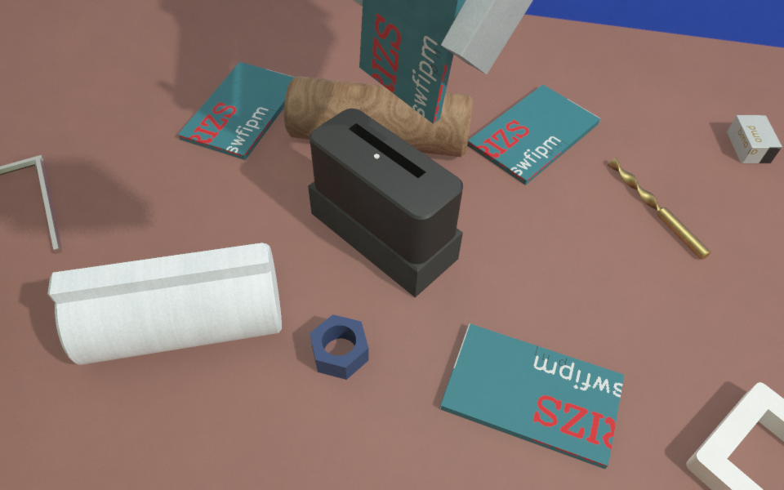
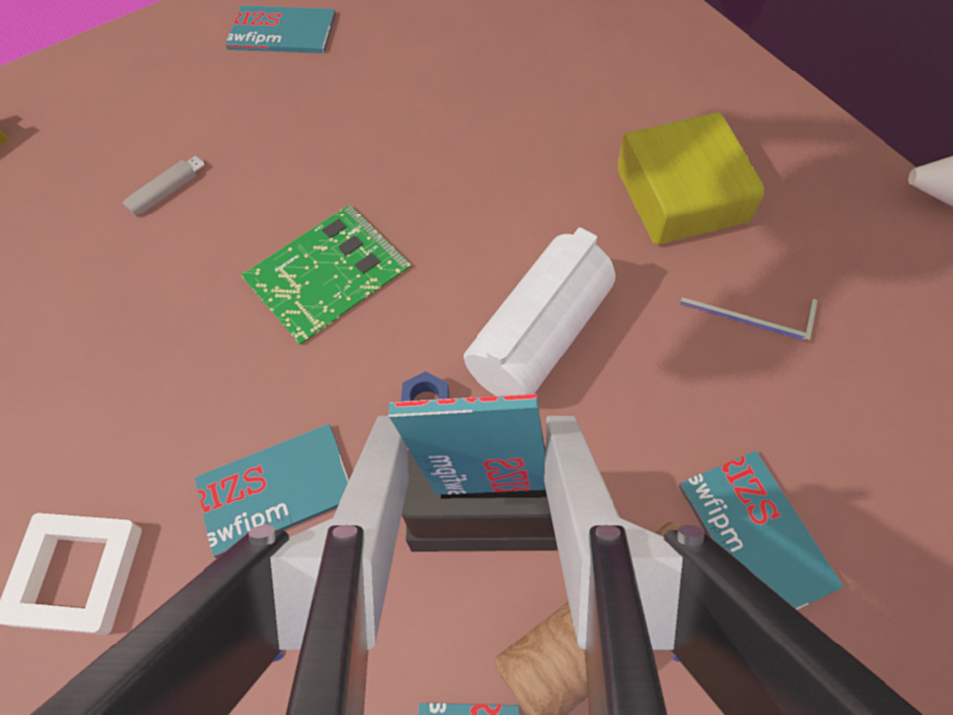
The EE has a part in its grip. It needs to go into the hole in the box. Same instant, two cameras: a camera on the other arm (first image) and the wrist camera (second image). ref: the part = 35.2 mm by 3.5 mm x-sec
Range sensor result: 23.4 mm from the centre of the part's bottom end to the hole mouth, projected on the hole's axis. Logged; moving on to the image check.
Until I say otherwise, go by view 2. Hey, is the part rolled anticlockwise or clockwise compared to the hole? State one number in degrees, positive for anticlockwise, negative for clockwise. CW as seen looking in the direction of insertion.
0
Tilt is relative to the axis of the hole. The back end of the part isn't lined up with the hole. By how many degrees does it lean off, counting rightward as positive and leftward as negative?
-6°
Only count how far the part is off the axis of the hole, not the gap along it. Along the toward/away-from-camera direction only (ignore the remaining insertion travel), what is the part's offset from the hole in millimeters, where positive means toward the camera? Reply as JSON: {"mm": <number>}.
{"mm": 6}
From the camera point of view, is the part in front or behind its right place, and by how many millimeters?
In front, 6 mm
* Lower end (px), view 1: (398, 92)
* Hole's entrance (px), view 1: (386, 149)
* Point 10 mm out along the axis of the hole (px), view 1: (386, 129)
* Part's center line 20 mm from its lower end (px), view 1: (404, 47)
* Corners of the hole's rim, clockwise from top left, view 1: (347, 128), (356, 123), (426, 172), (418, 178)
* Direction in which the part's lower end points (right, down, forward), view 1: [-0.08, 0.53, 0.85]
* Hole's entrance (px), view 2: (493, 491)
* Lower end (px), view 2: (492, 486)
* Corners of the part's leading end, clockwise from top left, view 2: (436, 483), (549, 477), (550, 489), (435, 494)
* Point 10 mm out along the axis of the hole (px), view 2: (493, 482)
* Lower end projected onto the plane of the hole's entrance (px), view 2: (493, 507)
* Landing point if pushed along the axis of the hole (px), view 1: (396, 142)
